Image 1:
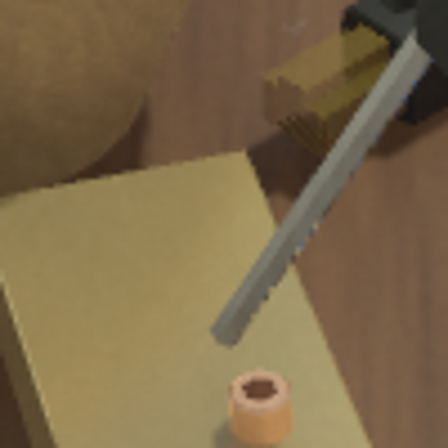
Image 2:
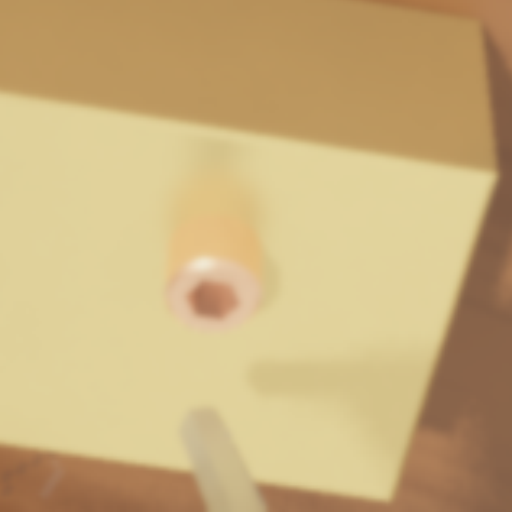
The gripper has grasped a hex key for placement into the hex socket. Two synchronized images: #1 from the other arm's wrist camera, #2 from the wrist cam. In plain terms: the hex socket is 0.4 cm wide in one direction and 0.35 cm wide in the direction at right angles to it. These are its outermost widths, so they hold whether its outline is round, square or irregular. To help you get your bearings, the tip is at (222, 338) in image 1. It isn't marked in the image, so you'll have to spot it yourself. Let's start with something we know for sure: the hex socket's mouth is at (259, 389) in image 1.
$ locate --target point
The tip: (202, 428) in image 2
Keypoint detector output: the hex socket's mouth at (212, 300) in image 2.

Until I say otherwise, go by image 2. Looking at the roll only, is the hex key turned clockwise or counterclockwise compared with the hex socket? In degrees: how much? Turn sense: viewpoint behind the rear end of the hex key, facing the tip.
Counterclockwise, 12 deg
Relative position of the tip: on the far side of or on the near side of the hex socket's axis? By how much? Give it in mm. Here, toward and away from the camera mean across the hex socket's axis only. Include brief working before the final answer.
Image 2: tip at (202, 428), hex socket at (212, 300)
Image 1: tip at (222, 338), hex socket at (259, 389)
Let g be the gap along the axis, d the offset away from image 2's camera, and s the offset to the right in image 2
s ≈ -0.4 mm
In image 2 it looks 8.5 mm out along the axis: 0.67 g + 0.74 d = 8.5
In image 1 it looks 5.4 mm out along the axis: 0.74 g - 0.26 d - 0.63 s = 5.4
Solving: g = 8.3 mm, d = 3.9 mm
Answer: Far side, 3.9 mm
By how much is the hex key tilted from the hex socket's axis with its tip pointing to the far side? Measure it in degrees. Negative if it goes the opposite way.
+33
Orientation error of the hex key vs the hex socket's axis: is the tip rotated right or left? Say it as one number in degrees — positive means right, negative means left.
-6
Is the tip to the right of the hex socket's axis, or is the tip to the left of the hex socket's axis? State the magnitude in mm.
Left, 0.4 mm
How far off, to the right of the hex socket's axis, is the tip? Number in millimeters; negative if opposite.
-0.4
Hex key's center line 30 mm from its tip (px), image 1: (372, 118)
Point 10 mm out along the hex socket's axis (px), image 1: (256, 318)
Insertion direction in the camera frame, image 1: [-0.01, 0.62, 0.78]
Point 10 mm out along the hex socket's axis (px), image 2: (208, 404)
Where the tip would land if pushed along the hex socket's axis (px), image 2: (205, 340)
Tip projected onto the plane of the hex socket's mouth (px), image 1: (226, 397)
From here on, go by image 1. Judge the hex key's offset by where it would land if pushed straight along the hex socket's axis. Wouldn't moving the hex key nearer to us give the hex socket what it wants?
No
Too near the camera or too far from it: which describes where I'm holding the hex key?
Too near the camera.
